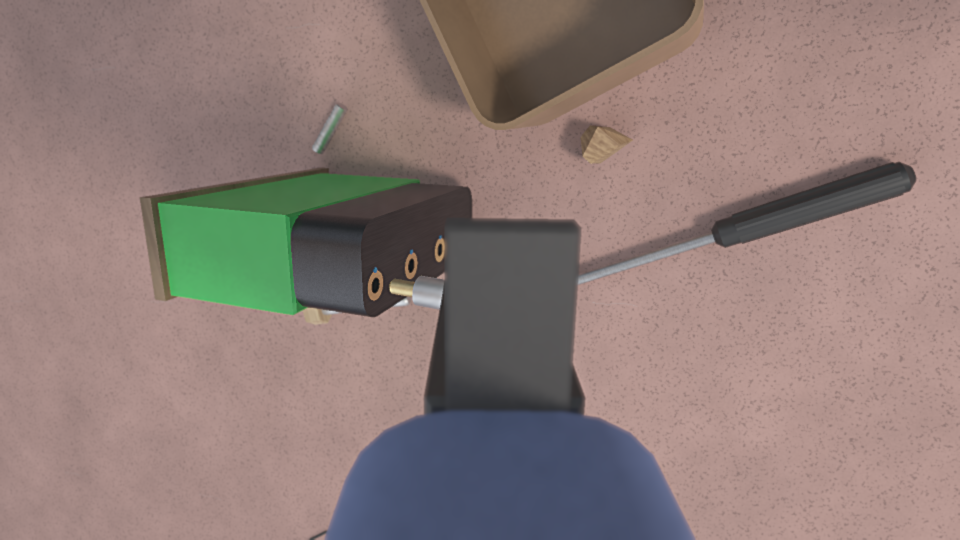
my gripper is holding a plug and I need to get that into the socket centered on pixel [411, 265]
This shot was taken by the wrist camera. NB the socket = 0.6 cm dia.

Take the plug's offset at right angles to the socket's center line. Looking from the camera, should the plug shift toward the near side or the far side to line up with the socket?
Far side

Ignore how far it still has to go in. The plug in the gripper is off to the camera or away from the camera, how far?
To the camera, 27.7 mm.

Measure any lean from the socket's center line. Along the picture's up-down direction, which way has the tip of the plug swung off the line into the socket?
Upward

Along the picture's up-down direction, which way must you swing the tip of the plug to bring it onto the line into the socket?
Downward

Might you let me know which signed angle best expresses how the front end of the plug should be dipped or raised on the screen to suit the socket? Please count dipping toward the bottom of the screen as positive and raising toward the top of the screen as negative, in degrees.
+2°

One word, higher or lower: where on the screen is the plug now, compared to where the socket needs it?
lower
